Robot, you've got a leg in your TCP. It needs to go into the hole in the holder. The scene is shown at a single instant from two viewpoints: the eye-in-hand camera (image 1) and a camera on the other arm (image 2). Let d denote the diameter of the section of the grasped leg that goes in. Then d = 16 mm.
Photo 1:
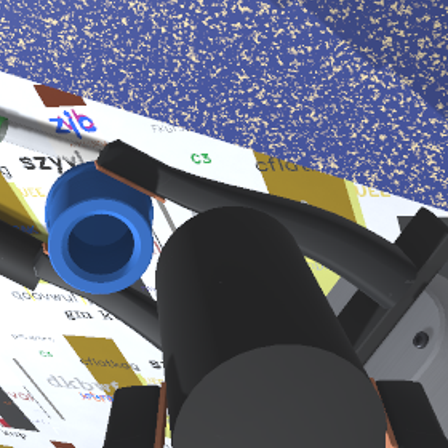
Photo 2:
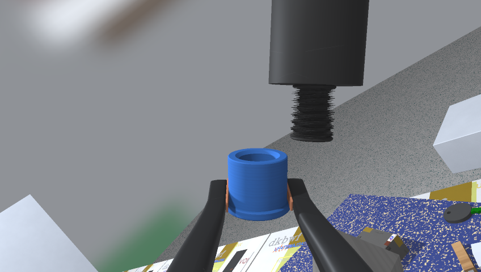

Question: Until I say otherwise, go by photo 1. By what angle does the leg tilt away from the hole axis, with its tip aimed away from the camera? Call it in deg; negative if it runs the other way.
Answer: 5

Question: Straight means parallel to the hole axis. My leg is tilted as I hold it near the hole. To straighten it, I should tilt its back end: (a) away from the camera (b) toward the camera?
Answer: a

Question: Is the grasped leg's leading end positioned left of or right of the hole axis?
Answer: right

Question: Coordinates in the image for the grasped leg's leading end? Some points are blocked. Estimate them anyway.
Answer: [220, 247]

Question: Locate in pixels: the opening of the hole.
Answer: [101, 247]

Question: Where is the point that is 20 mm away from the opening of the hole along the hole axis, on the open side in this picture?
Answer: [103, 282]

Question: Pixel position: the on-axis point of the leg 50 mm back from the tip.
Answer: [248, 337]

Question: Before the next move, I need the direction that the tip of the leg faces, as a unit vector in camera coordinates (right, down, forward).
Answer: [-0.08, -0.35, 0.94]

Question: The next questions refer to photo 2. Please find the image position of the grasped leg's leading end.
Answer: [311, 139]

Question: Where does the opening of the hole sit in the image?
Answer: [257, 155]

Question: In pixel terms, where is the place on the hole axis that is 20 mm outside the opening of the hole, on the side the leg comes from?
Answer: [257, 109]

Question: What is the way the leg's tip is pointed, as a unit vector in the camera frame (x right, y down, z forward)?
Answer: [-0.03, 0.99, 0.13]

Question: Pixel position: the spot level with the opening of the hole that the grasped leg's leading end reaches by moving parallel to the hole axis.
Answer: [310, 169]

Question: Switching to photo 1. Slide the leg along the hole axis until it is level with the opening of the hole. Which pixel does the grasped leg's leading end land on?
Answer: [214, 228]

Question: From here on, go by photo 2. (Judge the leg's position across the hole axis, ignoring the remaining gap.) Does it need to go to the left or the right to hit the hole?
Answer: left

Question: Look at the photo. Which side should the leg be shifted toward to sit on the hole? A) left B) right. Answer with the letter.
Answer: A
